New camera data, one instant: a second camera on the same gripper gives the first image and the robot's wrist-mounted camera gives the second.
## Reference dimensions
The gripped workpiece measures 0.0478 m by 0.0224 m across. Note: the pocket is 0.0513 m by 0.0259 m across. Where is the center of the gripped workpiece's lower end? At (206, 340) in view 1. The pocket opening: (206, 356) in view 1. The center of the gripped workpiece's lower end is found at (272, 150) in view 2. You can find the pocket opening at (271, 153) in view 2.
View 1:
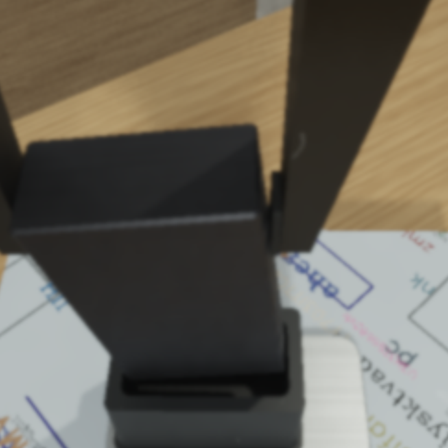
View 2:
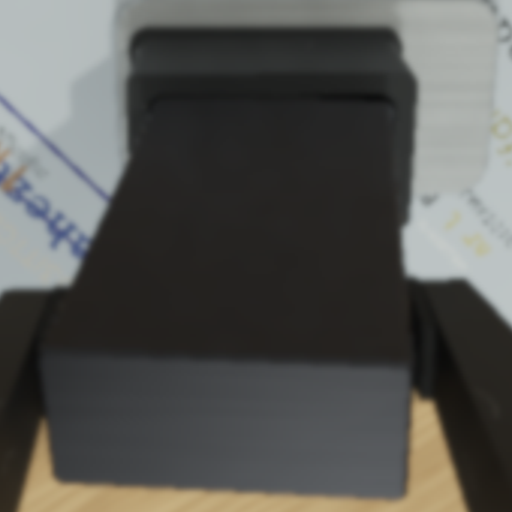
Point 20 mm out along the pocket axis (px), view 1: (204, 326)
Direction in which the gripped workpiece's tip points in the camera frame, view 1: [0.10, 0.53, 0.84]
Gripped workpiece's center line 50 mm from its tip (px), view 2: (250, 276)
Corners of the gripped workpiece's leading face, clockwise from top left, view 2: (156, 100), (389, 103), (385, 199), (162, 194)
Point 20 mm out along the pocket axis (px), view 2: (275, 187)
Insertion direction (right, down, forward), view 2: [-0.01, -0.35, 0.94]
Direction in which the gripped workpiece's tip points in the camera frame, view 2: [0.10, -0.43, 0.90]
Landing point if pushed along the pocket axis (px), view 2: (270, 141)
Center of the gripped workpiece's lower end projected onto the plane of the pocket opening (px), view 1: (206, 348)
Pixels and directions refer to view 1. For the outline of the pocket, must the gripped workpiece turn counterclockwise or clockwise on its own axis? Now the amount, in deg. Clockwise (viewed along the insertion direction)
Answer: Clockwise, 1 degree
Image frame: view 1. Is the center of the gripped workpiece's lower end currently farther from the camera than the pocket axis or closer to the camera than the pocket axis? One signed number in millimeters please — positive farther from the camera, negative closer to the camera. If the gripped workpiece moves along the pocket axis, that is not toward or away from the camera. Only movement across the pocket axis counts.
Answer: 2.6
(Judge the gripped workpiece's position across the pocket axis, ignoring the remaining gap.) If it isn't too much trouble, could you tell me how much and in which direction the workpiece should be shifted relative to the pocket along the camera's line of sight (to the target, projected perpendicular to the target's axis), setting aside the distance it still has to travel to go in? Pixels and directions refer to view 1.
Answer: 2.6 mm toward the camera
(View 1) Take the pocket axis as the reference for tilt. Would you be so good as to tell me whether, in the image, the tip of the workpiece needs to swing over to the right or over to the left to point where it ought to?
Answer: It needs to swing 7° over to the left.
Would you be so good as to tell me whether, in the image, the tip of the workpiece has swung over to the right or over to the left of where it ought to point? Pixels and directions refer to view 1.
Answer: It has swung 7° over to the right.
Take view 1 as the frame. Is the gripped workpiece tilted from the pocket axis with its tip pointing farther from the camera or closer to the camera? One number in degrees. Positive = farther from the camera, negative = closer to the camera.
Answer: 5
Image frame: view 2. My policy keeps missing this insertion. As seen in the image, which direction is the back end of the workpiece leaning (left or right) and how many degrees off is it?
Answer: Left, 7 degrees
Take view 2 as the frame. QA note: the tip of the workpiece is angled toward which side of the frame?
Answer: Right
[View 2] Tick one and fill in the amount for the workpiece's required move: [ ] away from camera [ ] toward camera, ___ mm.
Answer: Away from camera, 2.6 mm
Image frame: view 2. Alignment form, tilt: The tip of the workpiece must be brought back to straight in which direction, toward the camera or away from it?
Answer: The tip must be brought back 4° away from the camera.
